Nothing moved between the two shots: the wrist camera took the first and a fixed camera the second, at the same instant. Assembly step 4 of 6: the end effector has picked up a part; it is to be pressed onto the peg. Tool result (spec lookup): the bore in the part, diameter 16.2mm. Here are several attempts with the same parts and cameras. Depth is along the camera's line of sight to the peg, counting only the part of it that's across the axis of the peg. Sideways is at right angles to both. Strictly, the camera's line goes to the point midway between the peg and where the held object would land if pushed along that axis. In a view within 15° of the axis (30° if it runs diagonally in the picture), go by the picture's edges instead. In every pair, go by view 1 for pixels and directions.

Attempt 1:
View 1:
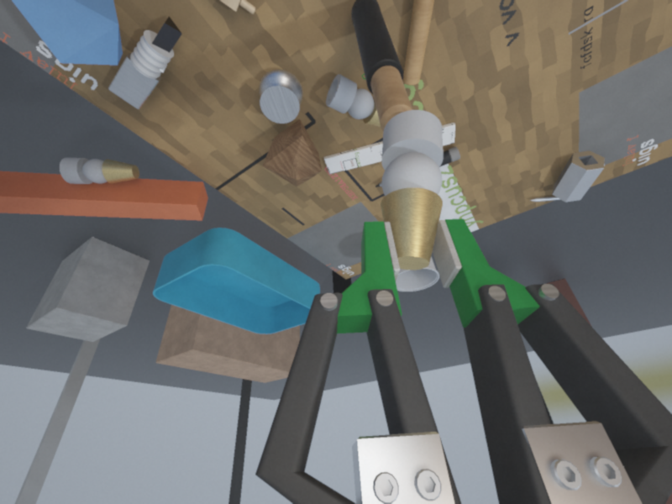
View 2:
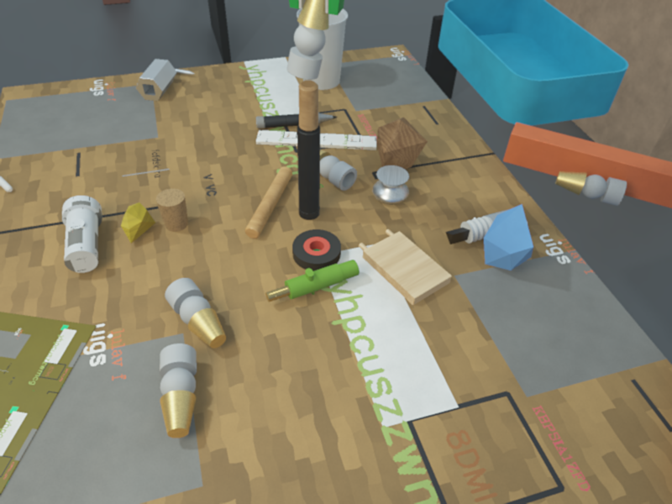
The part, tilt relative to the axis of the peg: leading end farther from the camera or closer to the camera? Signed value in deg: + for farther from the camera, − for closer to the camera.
-5.9
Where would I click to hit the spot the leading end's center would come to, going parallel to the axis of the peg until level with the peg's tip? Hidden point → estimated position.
(408, 121)
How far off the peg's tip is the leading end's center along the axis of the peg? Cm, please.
0.8 cm

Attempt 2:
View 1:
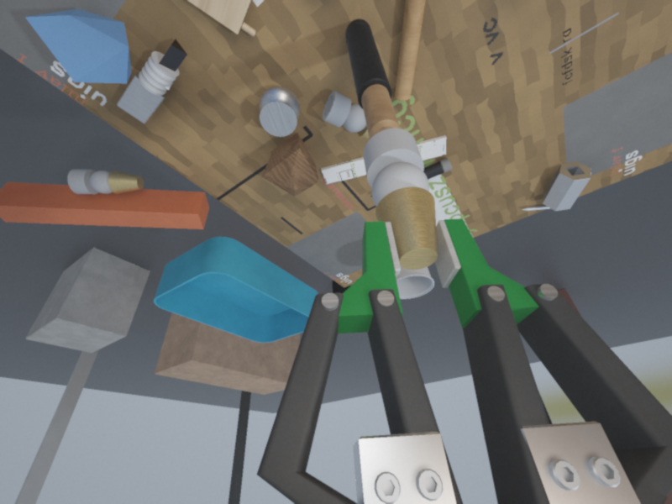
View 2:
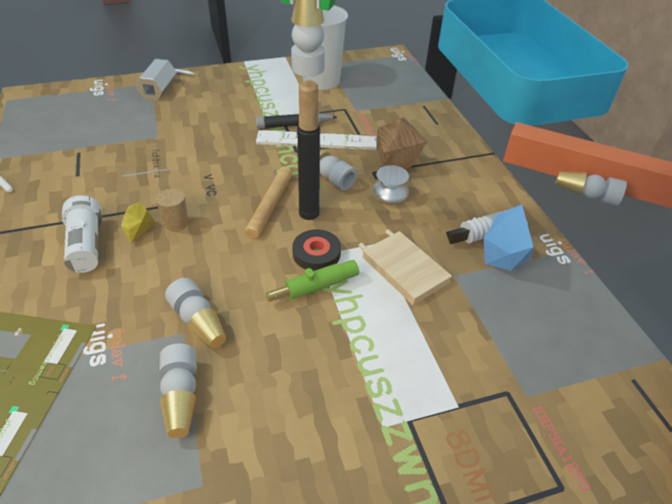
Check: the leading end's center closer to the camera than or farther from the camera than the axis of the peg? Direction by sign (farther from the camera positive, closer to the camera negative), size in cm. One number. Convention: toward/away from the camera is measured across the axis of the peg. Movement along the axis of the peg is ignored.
0.0
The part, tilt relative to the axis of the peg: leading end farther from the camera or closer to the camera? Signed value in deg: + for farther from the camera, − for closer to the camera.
0.0
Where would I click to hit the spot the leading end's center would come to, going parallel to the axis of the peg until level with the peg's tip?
(385, 136)
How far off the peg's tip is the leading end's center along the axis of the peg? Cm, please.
1.2 cm

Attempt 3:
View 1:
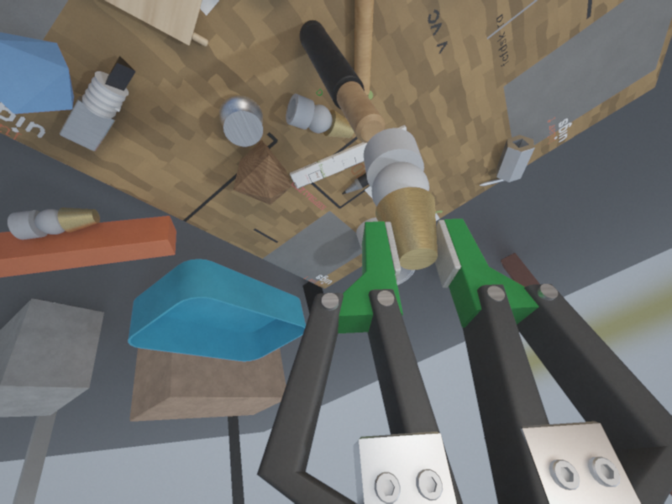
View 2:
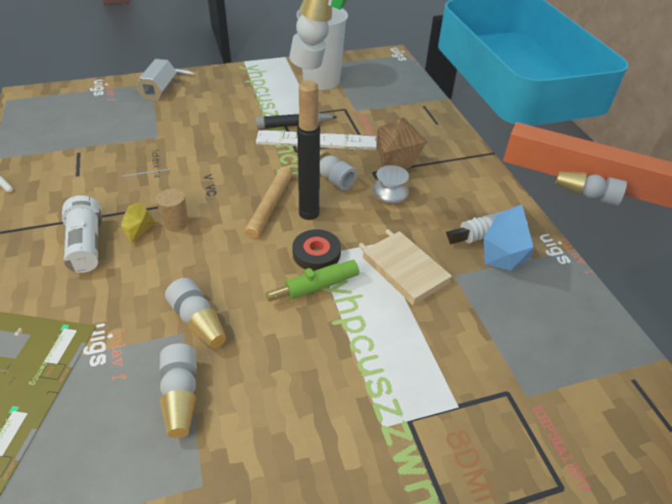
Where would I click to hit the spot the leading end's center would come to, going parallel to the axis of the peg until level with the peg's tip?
(375, 130)
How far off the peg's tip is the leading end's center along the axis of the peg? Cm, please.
1.8 cm

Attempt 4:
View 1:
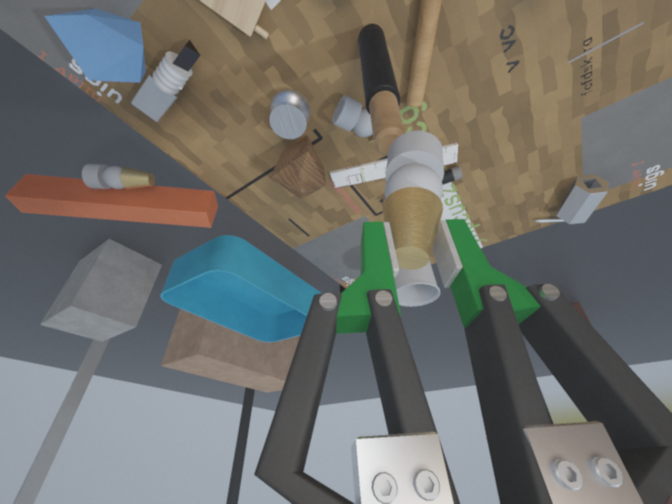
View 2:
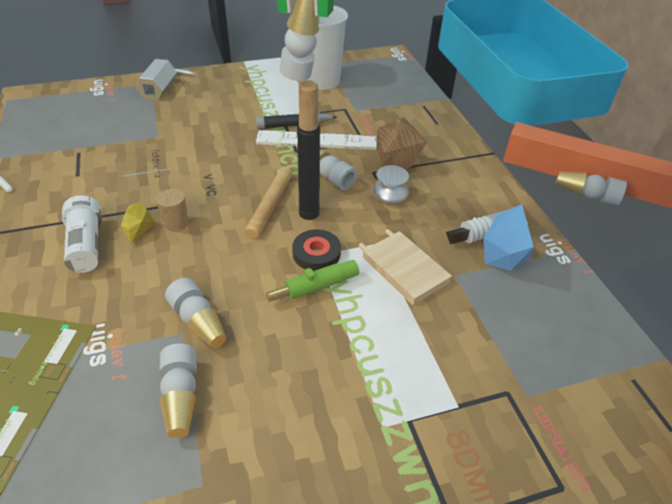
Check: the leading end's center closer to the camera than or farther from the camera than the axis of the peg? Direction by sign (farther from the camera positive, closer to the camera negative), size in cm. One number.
0.4
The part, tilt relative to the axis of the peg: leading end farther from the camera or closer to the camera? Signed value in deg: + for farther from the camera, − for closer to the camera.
4.6
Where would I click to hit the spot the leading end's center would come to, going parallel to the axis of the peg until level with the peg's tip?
(412, 145)
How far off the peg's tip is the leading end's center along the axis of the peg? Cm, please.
0.7 cm
